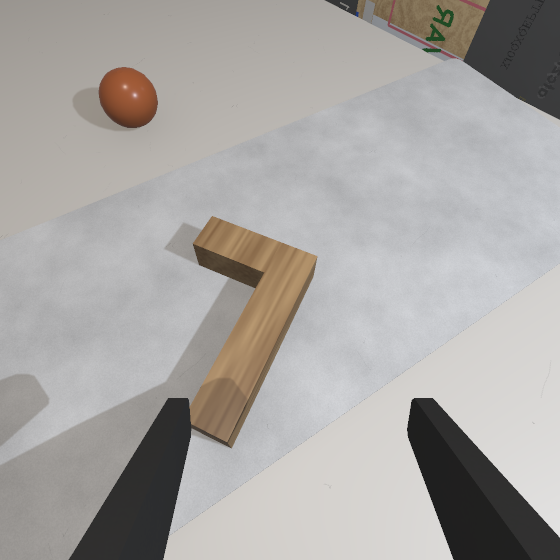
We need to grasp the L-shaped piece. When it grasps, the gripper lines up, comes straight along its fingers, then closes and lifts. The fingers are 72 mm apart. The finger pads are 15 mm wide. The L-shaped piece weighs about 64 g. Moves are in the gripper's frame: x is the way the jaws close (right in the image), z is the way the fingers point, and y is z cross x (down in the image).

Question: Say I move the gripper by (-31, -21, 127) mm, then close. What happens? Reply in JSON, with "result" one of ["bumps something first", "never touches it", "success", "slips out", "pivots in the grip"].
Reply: {"result": "bumps something first"}

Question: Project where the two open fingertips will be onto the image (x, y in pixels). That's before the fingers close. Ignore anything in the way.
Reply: (178, 248) and (294, 249)

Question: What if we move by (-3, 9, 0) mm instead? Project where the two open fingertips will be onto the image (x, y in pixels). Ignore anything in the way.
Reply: (182, 437) and (396, 437)

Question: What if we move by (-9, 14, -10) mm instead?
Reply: (156, 473) and (384, 472)

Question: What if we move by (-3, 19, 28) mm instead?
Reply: (199, 407) and (373, 407)

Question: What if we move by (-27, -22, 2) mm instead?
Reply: (98, 352) and (329, 353)

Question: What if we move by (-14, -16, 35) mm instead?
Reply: (170, 323) and (351, 324)

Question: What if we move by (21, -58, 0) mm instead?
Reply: (254, 241) and (511, 244)

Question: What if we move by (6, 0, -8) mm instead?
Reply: (203, 432) and (436, 431)

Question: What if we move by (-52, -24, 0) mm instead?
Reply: (13, 350) and (252, 350)
